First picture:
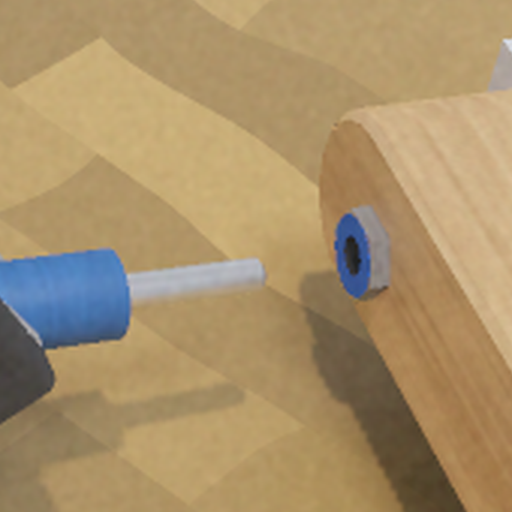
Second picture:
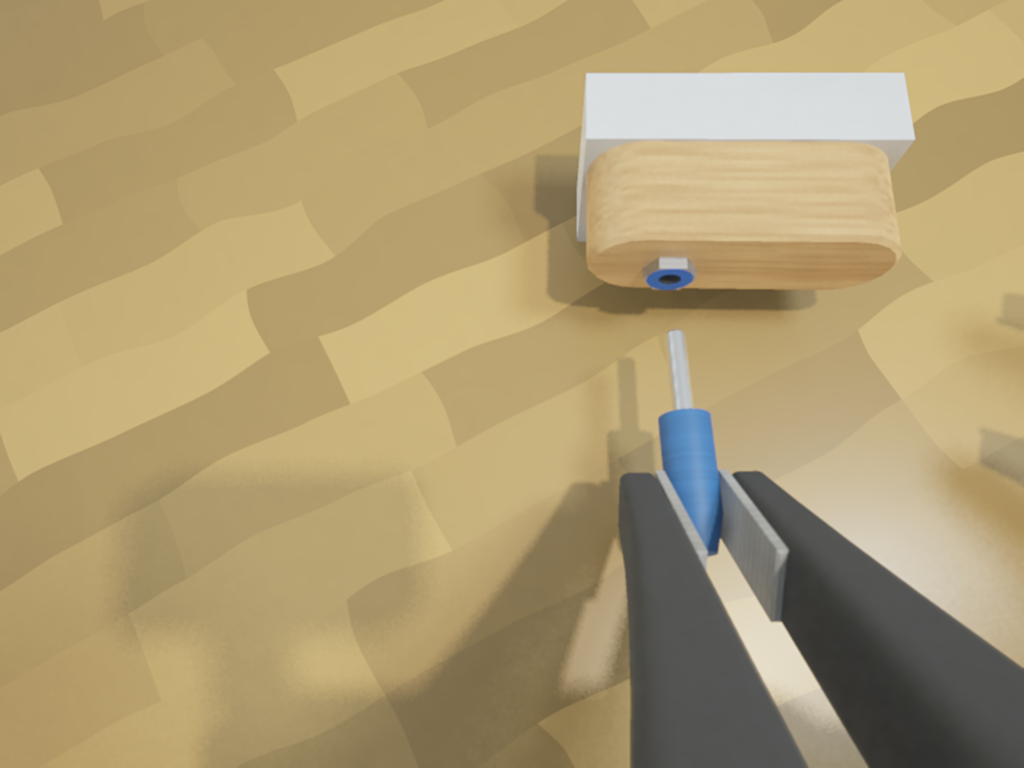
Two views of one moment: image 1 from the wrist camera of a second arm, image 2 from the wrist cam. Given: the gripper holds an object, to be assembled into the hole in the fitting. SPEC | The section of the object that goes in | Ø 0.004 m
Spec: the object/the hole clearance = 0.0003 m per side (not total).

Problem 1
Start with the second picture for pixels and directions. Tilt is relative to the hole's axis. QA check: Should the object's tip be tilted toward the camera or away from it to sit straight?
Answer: The tip should be tilted 4° toward the camera.
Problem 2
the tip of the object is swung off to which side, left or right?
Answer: left
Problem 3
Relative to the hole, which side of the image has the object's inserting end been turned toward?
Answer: Left
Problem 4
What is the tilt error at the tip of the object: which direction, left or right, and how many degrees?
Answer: Left, 4°
